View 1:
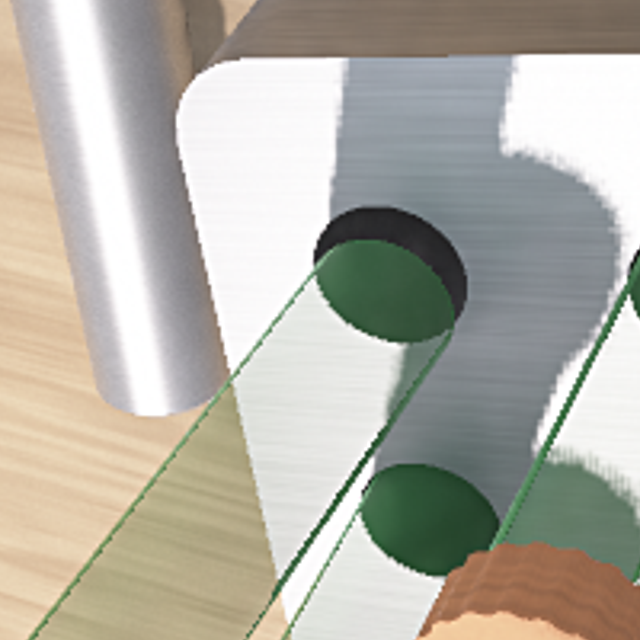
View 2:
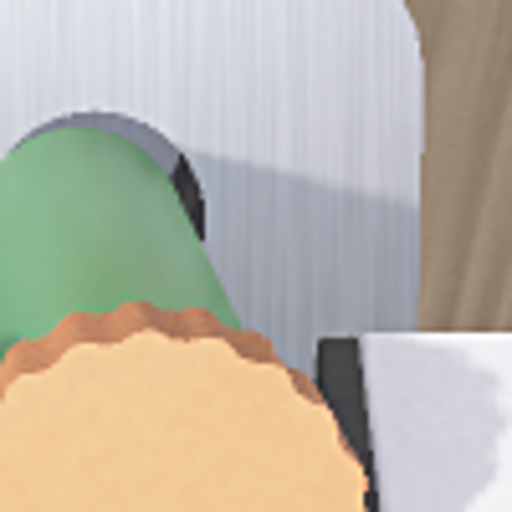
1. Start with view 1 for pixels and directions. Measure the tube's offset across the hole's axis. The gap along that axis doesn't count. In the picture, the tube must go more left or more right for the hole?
More left
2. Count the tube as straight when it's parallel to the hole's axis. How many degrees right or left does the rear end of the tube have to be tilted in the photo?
3° right.
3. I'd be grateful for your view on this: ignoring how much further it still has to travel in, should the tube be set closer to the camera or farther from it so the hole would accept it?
closer
